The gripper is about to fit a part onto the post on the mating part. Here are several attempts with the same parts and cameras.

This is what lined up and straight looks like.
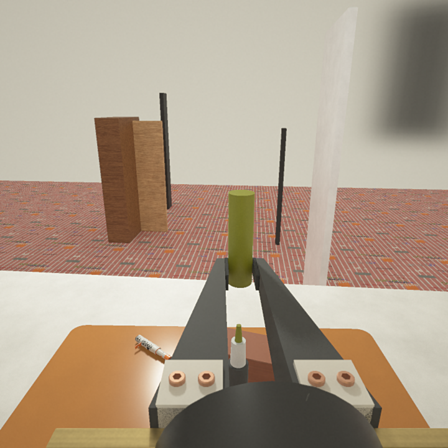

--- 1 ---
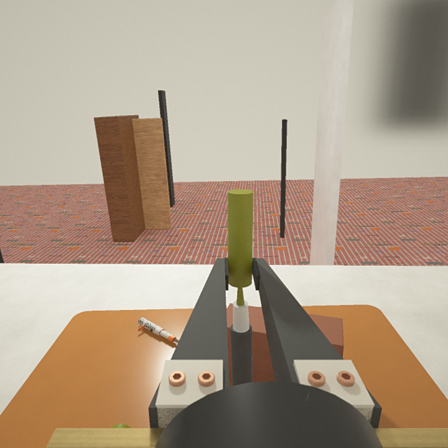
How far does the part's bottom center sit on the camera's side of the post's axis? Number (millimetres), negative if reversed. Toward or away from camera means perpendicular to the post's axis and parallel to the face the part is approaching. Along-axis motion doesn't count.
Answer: -0.7

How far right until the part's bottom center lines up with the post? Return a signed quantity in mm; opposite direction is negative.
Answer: 0.0
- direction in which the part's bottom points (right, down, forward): [0.01, 0.96, 0.28]

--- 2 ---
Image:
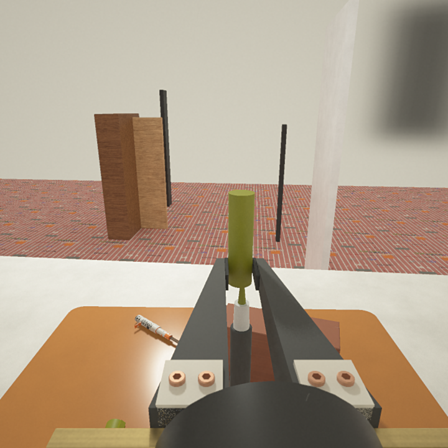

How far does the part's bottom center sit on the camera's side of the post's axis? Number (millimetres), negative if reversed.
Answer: 1.0

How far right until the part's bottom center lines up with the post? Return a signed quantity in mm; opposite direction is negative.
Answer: 1.5
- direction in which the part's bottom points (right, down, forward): [0.00, 0.95, 0.32]

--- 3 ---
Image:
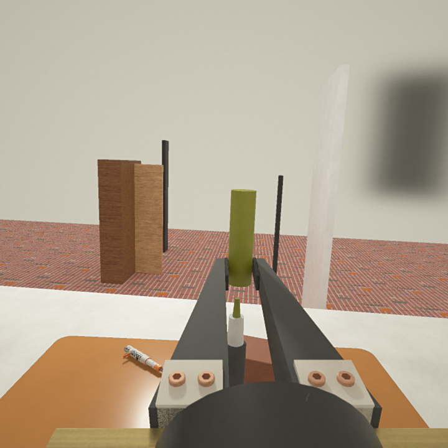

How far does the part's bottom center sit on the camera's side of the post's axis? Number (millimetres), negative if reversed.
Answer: 0.0

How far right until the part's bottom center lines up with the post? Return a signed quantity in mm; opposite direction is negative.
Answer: -0.7
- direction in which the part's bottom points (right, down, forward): [-0.04, 0.98, 0.18]
